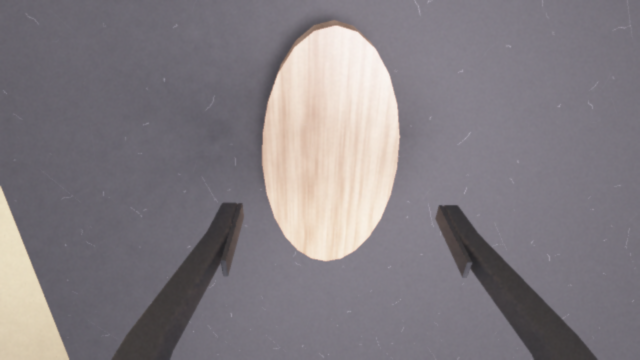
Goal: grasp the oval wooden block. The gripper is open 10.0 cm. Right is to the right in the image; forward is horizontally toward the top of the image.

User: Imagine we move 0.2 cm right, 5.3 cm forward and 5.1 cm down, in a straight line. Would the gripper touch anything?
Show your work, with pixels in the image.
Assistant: Path of the gripper's tip: (340, 210) to (341, 79)
Height above the table: 6.5 cm to 1.5 cm
Nothing is in the way.
Answer: No

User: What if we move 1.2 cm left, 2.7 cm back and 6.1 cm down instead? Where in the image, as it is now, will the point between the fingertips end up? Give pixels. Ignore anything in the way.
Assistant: (316, 188)

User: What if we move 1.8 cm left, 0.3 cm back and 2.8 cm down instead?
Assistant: (306, 186)
